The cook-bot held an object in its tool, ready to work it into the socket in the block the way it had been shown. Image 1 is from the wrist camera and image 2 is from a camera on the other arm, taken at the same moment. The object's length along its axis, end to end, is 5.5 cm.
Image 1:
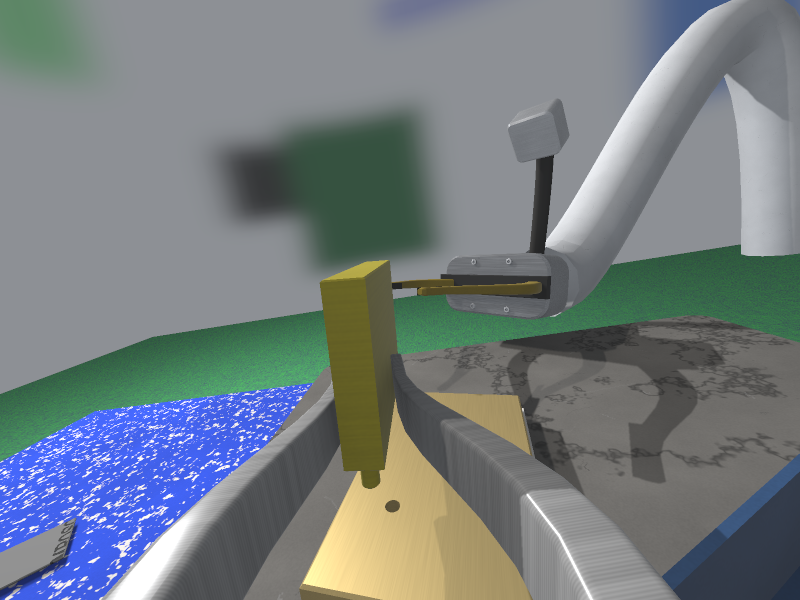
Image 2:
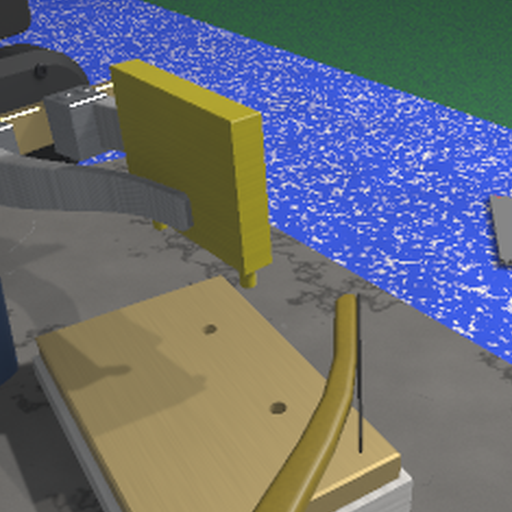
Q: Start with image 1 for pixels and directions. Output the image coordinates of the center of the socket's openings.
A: [407, 459]
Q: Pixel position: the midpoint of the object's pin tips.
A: [381, 431]
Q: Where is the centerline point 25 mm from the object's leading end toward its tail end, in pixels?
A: [374, 360]
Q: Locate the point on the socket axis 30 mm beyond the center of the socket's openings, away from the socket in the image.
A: [400, 394]
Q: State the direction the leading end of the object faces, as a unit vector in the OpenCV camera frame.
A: [0.08, 0.98, 0.19]
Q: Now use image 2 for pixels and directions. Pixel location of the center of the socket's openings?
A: [241, 366]
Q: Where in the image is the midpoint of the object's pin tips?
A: [202, 254]
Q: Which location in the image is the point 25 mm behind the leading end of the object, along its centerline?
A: [192, 183]
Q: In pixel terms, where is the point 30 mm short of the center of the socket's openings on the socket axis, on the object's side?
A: [231, 286]
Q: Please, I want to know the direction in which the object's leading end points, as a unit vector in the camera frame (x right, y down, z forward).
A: [0.00, 0.81, 0.58]
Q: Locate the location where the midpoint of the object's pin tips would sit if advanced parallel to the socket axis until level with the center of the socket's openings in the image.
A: [212, 328]
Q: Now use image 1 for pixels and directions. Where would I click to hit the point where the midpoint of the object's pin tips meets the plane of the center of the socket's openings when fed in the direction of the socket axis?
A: [389, 504]
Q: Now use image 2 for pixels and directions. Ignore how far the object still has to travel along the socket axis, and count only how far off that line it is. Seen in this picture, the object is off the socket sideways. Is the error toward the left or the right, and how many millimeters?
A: Toward the left, 7 mm
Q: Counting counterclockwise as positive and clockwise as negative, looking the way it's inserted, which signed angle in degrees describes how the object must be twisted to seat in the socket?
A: -10°
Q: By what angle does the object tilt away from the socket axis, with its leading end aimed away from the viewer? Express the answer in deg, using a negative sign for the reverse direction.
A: 1
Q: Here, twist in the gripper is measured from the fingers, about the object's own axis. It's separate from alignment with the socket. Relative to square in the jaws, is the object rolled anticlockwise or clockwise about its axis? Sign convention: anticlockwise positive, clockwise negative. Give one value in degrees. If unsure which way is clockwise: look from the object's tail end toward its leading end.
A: -9
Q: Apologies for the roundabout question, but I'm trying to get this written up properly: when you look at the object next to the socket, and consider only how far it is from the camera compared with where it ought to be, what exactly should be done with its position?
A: Move it closer to the camera
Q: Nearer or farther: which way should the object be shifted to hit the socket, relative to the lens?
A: Nearer
